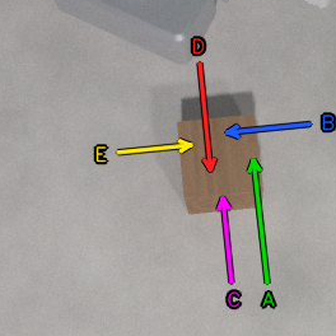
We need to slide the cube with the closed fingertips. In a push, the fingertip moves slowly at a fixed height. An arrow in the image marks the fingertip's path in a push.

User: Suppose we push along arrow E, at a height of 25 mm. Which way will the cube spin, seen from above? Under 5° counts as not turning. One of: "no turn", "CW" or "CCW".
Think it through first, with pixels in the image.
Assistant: The push goes from (118, 152) to (190, 145).
In the image, it goes mostly right.
The center of mass is at (220, 166).
The push's line passes above the center of mass.
Pushing right, above the center of mass, turns it clockwise.
Answer: CW
